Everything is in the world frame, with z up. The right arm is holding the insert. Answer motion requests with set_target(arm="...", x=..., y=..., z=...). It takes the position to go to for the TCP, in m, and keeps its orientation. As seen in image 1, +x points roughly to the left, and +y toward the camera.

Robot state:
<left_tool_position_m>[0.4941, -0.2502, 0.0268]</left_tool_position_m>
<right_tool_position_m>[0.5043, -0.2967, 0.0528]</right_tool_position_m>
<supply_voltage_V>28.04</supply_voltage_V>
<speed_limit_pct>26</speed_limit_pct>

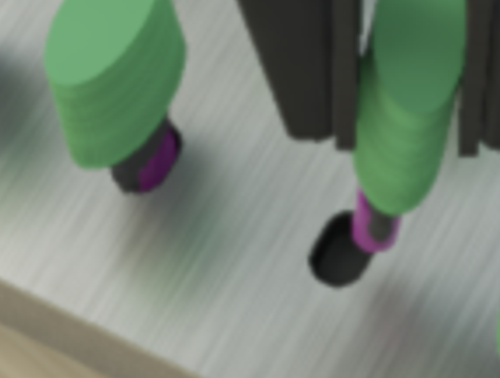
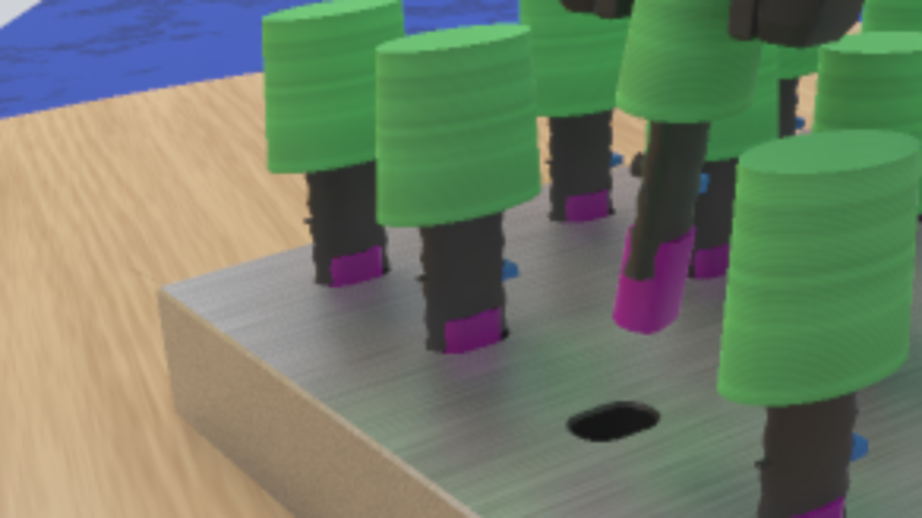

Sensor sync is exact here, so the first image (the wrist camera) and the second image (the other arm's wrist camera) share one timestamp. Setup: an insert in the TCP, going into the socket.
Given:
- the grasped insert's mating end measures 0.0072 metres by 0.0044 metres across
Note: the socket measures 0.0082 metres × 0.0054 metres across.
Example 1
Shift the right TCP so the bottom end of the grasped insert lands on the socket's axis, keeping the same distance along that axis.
set_target(arm="right", x=0.5079, y=-0.2987, z=0.0528)
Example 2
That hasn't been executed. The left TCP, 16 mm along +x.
set_target(arm="left", x=0.5101, y=-0.2502, z=0.0268)
